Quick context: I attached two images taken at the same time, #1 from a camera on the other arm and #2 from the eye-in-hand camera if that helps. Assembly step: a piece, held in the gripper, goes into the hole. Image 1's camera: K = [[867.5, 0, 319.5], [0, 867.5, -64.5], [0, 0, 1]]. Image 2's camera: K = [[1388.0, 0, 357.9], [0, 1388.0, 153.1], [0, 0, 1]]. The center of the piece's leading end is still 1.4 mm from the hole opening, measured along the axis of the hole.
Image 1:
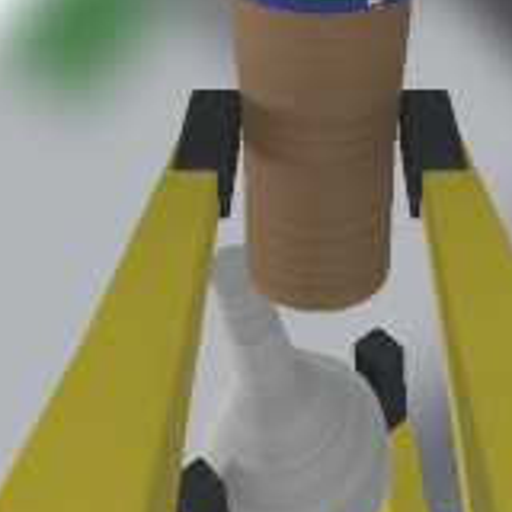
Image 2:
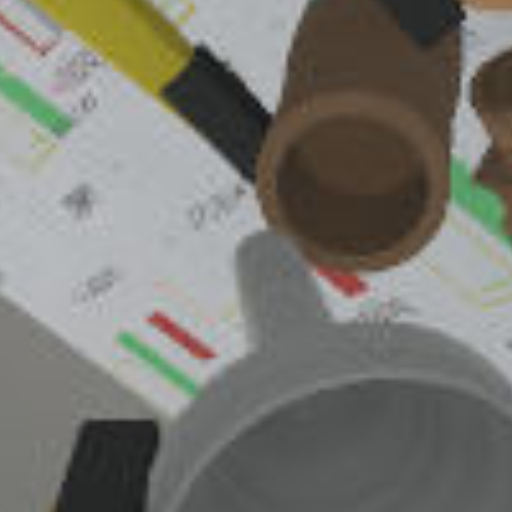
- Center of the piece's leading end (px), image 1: (231, 265)
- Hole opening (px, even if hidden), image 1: (317, 262)
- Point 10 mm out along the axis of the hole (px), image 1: (317, 305)
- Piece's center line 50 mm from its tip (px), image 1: (286, 421)
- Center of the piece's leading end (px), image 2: (267, 262)
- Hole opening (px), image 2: (352, 187)
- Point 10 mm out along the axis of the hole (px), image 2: (346, 216)
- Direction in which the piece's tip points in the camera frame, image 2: [-0.21, -0.36, 0.91]
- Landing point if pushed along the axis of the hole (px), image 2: (268, 257)
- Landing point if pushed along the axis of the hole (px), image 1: (231, 258)

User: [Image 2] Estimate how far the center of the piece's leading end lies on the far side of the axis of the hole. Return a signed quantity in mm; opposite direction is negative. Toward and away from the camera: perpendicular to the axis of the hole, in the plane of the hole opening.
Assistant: +14
